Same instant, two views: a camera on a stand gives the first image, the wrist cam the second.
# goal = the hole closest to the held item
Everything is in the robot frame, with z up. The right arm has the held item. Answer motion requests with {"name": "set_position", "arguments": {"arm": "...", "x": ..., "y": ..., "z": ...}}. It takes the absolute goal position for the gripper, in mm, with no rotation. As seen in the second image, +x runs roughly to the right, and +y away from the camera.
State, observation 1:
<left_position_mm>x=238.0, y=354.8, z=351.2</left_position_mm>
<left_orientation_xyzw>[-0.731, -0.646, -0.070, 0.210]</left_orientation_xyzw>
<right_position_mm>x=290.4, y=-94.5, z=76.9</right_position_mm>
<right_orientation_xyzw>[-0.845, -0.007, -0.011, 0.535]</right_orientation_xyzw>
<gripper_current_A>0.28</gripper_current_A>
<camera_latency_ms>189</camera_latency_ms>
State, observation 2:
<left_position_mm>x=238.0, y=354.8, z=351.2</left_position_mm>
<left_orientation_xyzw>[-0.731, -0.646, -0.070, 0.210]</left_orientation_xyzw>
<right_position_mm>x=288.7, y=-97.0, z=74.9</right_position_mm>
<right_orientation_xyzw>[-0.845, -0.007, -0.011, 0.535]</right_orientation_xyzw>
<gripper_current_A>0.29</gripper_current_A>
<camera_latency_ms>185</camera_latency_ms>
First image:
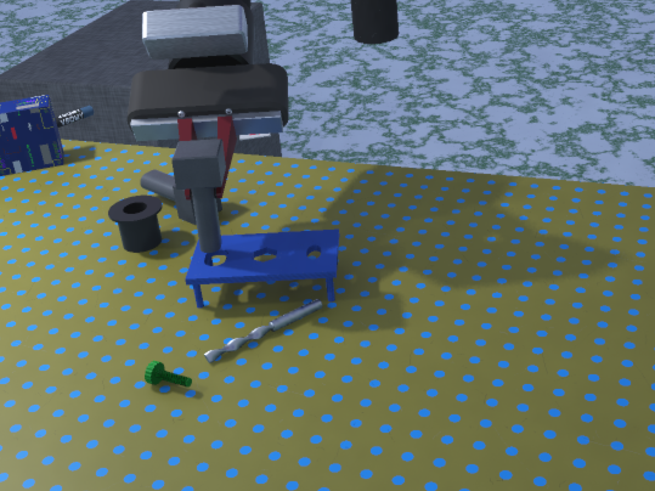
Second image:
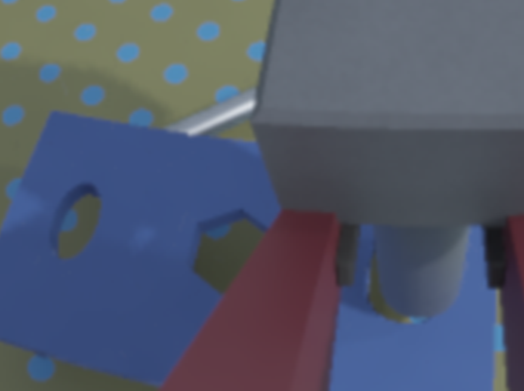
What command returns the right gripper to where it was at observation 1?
{"name": "set_position", "arguments": {"arm": "right", "x": 290.4, "y": -94.5, "z": 76.9}}
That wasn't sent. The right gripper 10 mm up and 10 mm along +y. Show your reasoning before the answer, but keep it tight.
Now at x=288.7, y=-97.0, z=74.9
Move by x=0.0, y=10.0, z=10.0
x: 288.7 + 0.0 = 288.7
y: -97.0 + 10.0 = -87.0
z: 74.9 + 10.0 = 84.9
Final answer: {"name": "set_position", "arguments": {"arm": "right", "x": 288.7, "y": -87.0, "z": 84.9}}
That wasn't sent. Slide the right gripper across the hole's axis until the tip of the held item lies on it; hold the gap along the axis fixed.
{"name": "set_position", "arguments": {"arm": "right", "x": 286.4, "y": -95.0, "z": 74.9}}
